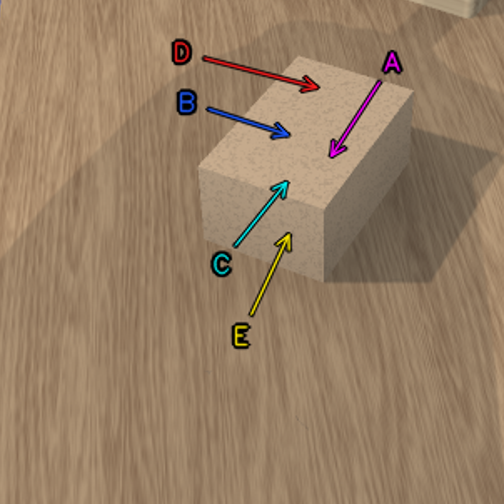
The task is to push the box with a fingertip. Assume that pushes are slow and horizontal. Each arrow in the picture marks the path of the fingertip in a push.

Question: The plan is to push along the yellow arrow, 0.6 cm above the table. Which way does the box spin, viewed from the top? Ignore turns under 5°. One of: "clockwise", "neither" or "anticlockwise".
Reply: neither

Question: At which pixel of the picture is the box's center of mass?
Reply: (310, 163)

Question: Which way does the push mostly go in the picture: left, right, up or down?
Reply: up

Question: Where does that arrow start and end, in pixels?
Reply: From (251, 314) to (288, 235)
